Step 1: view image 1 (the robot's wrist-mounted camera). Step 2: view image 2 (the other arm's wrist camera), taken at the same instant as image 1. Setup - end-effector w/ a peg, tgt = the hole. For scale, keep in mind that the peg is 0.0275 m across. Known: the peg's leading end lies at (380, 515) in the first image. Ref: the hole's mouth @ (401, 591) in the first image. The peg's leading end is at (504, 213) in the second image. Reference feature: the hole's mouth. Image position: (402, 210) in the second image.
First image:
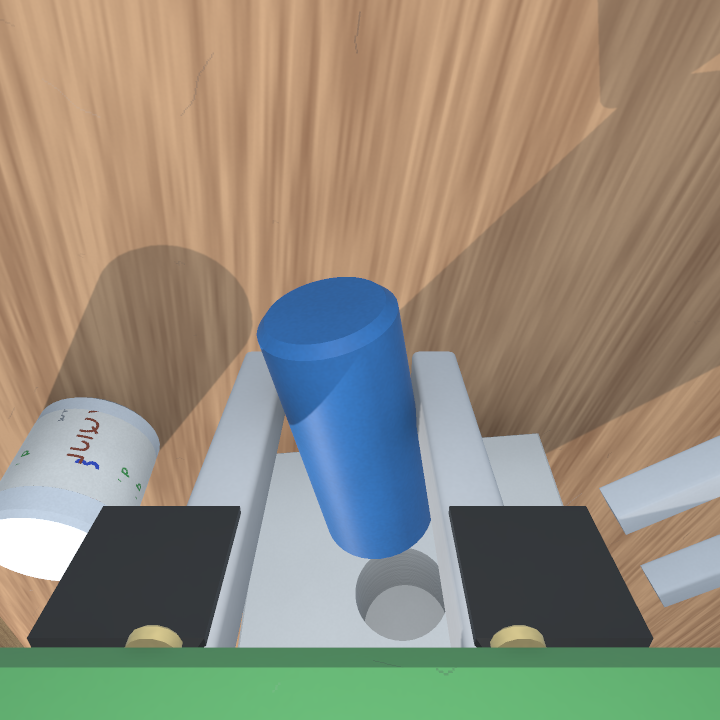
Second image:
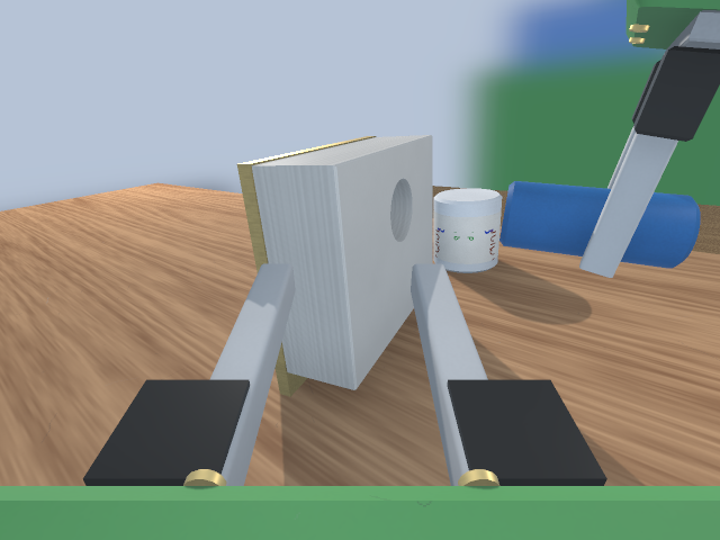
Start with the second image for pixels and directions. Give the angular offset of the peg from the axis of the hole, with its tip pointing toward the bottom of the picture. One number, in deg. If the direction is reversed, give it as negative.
-4

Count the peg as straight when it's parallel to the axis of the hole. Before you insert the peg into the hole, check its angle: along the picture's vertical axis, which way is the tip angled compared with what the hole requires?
Up

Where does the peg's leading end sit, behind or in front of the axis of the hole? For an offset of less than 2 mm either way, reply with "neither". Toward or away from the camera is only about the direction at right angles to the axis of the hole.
behind

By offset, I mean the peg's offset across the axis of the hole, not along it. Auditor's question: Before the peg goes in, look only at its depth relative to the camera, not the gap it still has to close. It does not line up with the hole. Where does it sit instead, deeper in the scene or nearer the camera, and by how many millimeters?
Deeper in the scene, 2.9 mm

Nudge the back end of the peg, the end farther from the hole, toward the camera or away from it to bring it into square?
Toward the camera

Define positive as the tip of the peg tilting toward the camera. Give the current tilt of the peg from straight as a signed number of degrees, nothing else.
6
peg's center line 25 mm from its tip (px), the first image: (362, 449)
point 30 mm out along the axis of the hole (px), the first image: (395, 543)
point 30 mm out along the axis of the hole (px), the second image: (467, 213)
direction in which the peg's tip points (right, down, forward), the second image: [-0.93, -0.16, 0.32]
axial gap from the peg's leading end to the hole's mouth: 44.9 mm
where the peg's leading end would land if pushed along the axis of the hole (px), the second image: (404, 209)
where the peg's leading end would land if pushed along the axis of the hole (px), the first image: (391, 591)
